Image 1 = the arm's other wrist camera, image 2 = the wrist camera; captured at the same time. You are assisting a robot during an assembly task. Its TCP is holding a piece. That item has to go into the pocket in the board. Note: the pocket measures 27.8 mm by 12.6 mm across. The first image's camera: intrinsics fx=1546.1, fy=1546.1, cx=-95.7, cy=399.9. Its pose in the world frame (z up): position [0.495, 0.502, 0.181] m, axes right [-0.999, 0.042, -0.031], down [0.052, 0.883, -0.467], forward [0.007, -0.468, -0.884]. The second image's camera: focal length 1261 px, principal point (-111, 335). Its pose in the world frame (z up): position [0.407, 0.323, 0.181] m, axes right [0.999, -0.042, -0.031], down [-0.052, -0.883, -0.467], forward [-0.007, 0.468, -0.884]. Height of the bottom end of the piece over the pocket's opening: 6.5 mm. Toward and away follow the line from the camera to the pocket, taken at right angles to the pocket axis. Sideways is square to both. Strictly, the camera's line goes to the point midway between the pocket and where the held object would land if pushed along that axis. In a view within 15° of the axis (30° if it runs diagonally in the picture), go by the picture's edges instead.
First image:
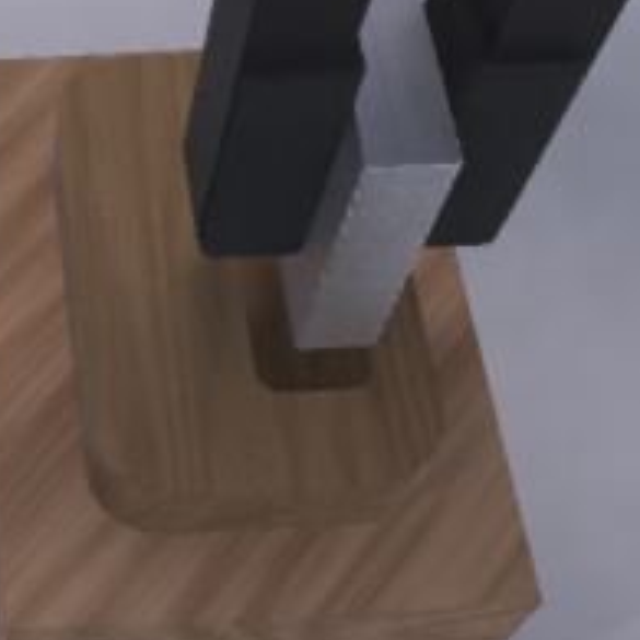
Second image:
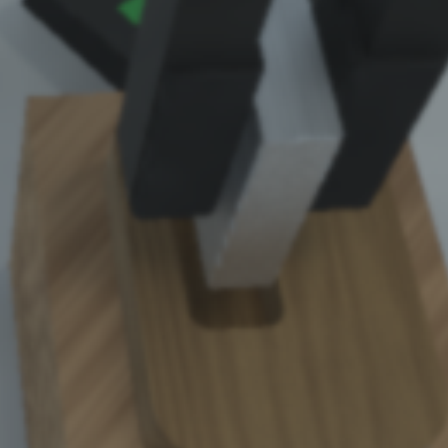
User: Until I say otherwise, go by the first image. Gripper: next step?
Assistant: It's lined up and straight, so guide it straight in.
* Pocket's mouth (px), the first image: (297, 280)
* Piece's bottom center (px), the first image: (317, 252)
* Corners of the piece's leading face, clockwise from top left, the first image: (260, 164), (337, 160), (377, 346), (294, 350)
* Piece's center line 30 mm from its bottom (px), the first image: (386, 67)
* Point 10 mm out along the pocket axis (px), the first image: (315, 229)
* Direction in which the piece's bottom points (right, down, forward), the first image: [0.03, 0.47, 0.88]
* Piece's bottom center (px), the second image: (225, 210)
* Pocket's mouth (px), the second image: (222, 239)
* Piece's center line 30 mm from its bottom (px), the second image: (280, 60)
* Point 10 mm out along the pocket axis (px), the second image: (238, 197)
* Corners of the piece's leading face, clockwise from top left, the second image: (180, 139), (242, 135), (274, 285), (207, 289)
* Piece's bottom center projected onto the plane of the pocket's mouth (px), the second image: (216, 236)
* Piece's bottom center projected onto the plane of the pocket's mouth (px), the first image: (305, 284)

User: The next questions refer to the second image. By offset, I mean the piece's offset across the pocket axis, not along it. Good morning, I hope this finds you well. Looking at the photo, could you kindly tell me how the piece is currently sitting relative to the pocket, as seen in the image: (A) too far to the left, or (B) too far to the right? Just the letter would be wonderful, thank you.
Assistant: A

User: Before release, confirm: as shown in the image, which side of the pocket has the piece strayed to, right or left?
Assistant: Left
